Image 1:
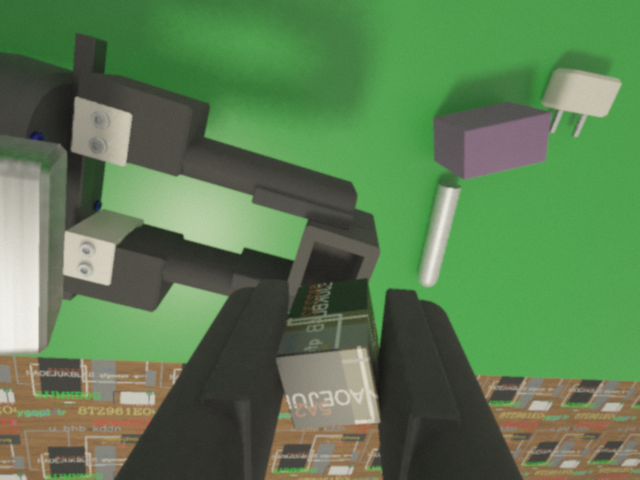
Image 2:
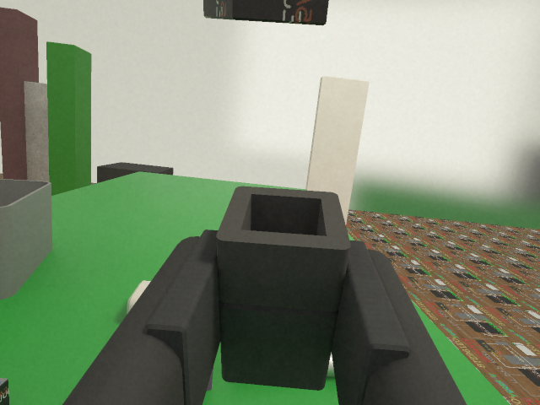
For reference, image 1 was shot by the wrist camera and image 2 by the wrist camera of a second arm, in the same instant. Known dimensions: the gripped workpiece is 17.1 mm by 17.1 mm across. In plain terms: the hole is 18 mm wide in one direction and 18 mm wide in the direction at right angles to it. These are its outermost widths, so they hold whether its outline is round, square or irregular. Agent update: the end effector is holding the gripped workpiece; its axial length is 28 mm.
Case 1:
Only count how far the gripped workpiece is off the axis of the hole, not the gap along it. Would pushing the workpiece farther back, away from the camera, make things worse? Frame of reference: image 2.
Yes

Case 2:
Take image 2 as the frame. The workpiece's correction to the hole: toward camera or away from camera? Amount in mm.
Toward camera, 2.2 mm.

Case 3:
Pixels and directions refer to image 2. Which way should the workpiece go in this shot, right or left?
It should go right.

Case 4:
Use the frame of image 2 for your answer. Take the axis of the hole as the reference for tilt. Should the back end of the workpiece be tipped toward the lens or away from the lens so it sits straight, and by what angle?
Away from the lens, 2°

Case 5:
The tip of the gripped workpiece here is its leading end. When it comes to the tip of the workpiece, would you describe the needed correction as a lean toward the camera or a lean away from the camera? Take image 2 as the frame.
Toward
